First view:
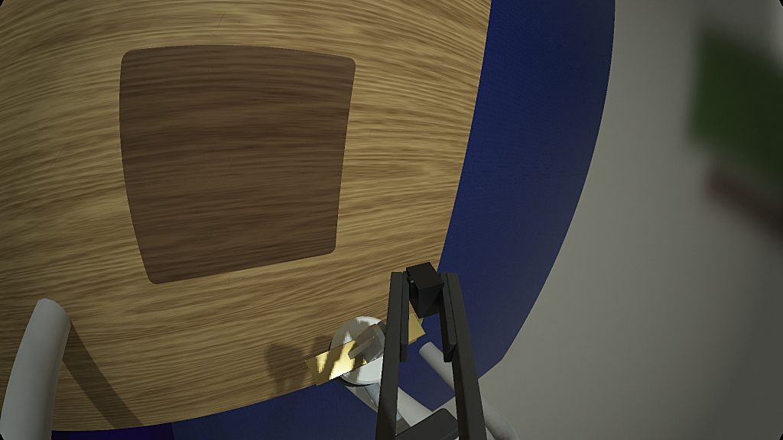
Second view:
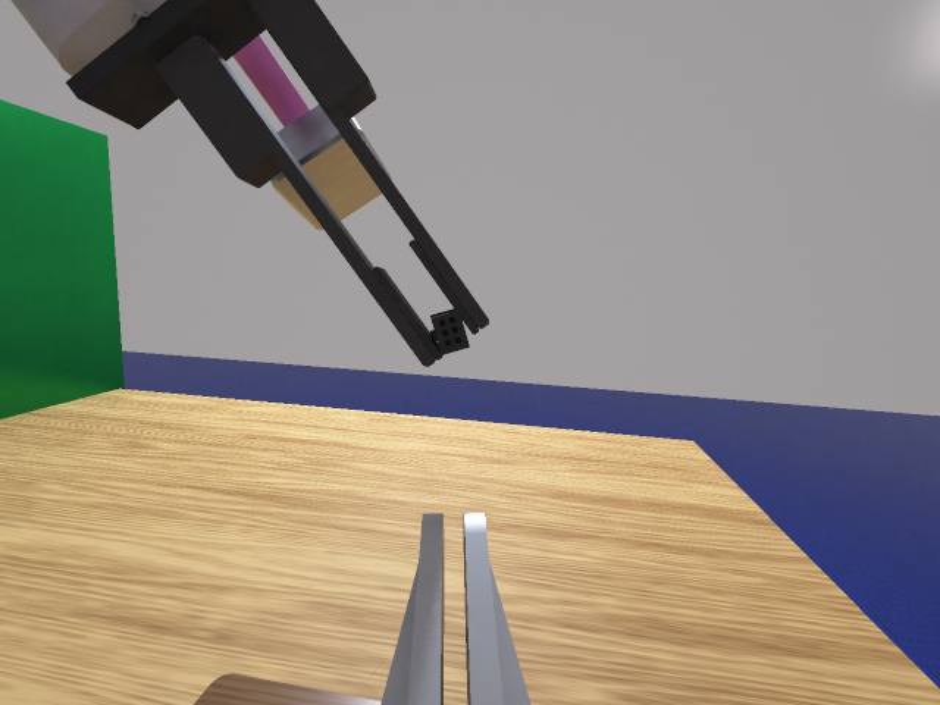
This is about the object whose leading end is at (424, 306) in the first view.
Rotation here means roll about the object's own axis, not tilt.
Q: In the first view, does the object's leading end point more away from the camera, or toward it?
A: away

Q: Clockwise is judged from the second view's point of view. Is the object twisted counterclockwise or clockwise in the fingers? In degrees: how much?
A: clockwise, 20°

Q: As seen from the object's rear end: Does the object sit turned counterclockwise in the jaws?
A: yes
